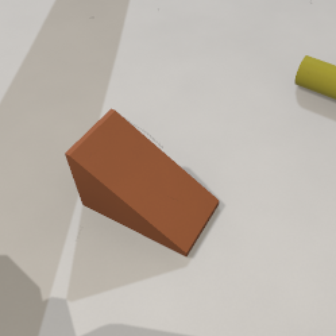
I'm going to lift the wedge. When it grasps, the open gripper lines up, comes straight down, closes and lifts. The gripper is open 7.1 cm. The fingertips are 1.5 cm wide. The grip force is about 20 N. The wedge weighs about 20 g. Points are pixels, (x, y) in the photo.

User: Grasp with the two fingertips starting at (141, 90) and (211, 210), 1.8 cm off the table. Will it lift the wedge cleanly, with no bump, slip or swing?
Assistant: No.
